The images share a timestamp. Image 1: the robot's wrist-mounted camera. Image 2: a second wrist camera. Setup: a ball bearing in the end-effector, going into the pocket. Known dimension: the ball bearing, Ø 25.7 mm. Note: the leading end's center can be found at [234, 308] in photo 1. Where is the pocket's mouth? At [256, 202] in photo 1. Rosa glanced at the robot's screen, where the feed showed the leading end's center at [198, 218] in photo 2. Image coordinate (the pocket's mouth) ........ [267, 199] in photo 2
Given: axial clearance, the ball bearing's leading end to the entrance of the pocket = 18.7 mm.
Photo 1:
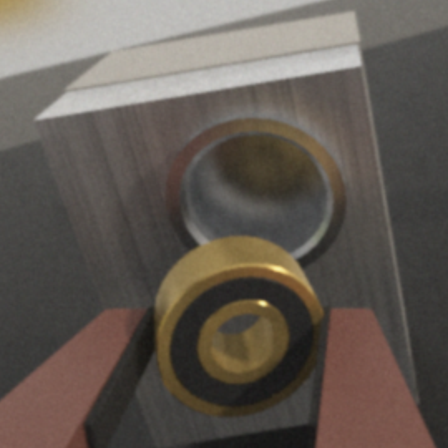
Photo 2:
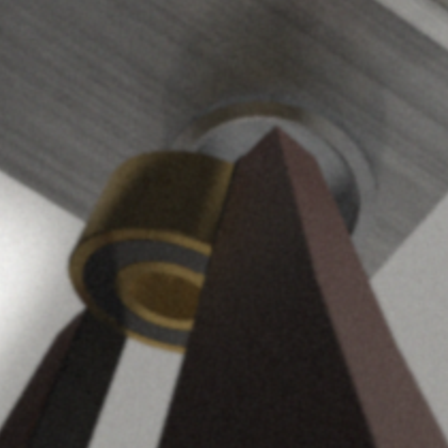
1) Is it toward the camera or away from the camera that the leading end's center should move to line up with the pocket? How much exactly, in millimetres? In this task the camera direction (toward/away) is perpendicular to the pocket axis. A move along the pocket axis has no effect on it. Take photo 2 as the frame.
away, 6.7 mm
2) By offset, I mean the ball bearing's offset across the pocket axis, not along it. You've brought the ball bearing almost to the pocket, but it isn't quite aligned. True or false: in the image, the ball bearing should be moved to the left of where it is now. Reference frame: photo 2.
False
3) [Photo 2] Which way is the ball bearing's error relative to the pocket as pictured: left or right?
Left
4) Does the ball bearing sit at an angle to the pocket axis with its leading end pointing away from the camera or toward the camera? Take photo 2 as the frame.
toward
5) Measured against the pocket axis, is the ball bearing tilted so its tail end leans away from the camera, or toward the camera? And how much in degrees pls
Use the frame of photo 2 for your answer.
away, 17.2°
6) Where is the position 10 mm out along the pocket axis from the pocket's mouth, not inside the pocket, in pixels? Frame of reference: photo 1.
[251, 228]
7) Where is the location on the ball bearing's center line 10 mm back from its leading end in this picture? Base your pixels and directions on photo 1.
[242, 337]
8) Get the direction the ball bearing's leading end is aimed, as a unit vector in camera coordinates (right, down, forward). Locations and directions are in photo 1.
[-0.32, -0.22, 0.92]
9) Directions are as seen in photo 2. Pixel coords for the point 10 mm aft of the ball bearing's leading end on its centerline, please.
[174, 283]
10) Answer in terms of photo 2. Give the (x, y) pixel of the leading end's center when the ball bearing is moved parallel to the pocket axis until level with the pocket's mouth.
[228, 147]
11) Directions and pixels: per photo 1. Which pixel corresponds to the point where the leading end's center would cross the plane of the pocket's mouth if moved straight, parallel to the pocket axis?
[247, 250]
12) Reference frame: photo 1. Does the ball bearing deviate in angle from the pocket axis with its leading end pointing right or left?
left
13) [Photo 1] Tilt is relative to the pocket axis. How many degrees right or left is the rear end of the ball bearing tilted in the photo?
12.6° right.
